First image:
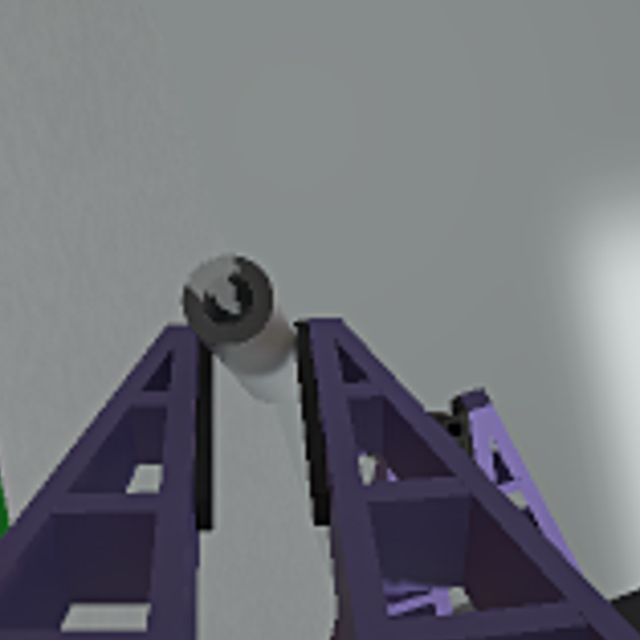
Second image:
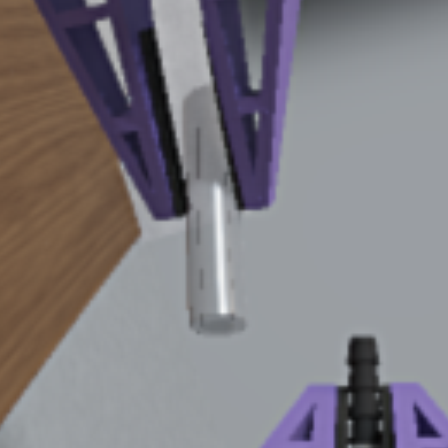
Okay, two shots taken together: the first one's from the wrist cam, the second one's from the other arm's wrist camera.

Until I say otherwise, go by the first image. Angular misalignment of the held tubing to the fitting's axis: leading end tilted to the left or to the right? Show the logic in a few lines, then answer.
Leading end at (274, 371)
30 mm back along its center line: (246, 329)
If it were straight, that would be at (277, 348)
The difference has a component of 30.9 px to the left
At about 8.74 px/mm, that's 30.9 / 8.74 = 3.5 mm
Its tail end leans asin(3.5 / 30) = 7° that way, so its leading end points to the right
Answer: right
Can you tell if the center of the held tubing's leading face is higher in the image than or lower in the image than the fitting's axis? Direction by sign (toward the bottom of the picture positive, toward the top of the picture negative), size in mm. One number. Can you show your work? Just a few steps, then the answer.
Leading end at (274, 371), fitting at (454, 429)
Gap along the axis ≈ 6.6 mm
Pushed straight on, it lands at (273, 374)
Its miss has a component of 55.8 px toward the top of the picture
Scale that way ≈ 6.74 px/mm
Offset = 55.8 / 6.74 = 8.3 mm
Answer: -8.3
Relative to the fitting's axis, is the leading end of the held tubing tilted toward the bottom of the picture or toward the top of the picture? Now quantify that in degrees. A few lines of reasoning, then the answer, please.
Leading end at (274, 371)
30 mm back along its center line: (246, 329)
If it were straight, that would be at (277, 348)
The difference has a component of 19.0 px toward the top of the picture
At about 8.63 px/mm, that's 19.0 / 8.63 = 2.2 mm
Its tail end leans asin(2.2 / 30) = 4° that way, so its leading end points toward the bottom of the picture
Answer: down, 4°
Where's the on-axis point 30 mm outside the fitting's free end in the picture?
(497, 419)
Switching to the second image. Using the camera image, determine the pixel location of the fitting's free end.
(362, 338)
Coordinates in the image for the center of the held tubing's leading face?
(218, 326)
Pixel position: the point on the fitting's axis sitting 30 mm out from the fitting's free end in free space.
(359, 151)
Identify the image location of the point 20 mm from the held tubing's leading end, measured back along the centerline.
(213, 218)
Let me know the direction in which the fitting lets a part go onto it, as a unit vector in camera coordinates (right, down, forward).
[0.03, 0.92, -0.38]
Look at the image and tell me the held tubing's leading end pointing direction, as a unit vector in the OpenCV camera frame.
[0.13, 0.87, -0.47]
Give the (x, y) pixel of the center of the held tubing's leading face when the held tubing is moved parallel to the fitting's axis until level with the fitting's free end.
(217, 365)
